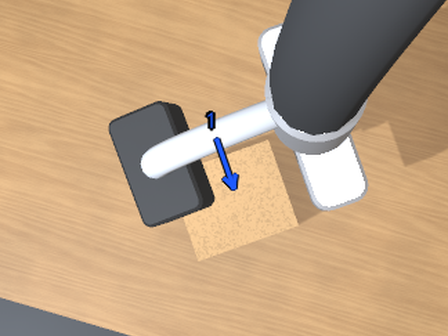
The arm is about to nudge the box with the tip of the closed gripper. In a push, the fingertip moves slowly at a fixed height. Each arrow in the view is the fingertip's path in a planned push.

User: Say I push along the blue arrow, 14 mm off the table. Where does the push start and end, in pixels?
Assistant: From [216, 139] to [233, 187]

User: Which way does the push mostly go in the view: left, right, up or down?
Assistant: down

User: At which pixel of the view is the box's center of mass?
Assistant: [237, 201]

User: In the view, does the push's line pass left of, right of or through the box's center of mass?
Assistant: Through it

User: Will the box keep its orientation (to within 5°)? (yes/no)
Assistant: yes
